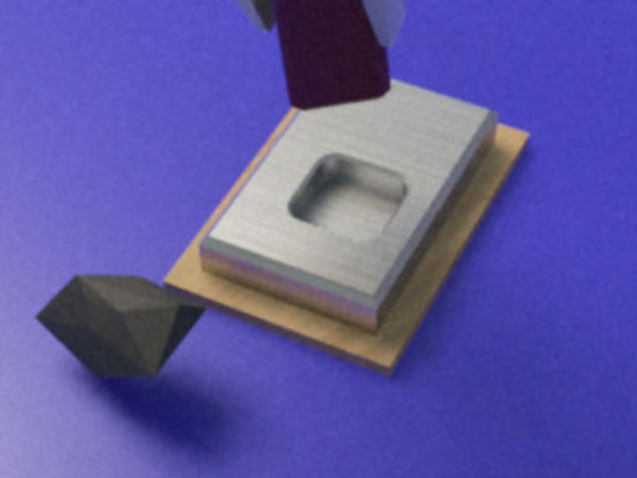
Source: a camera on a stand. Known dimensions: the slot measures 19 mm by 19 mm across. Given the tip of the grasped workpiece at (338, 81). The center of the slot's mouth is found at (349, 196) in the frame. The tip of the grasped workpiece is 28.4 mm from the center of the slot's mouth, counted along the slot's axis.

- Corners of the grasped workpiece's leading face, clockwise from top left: (291, 66), (380, 52), (388, 98), (294, 112)
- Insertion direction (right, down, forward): [0.03, 0.55, 0.83]
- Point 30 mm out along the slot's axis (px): (352, 72)
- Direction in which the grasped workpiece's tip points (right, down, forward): [0.16, 0.68, 0.71]
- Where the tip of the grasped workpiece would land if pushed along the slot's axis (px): (337, 198)
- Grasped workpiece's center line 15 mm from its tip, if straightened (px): (339, 10)

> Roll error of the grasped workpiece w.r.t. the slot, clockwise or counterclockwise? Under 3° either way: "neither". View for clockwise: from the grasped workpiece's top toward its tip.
Counterclockwise

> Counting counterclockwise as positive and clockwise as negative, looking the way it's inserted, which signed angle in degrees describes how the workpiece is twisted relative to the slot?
30°

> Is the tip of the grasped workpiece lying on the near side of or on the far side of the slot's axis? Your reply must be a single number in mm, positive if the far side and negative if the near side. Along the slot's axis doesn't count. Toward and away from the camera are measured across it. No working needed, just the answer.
-0.6

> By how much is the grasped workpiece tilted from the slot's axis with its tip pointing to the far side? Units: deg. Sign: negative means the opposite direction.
-10

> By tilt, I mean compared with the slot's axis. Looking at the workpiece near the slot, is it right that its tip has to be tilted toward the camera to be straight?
No

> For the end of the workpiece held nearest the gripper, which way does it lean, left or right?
left

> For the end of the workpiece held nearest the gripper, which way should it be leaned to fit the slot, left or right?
right
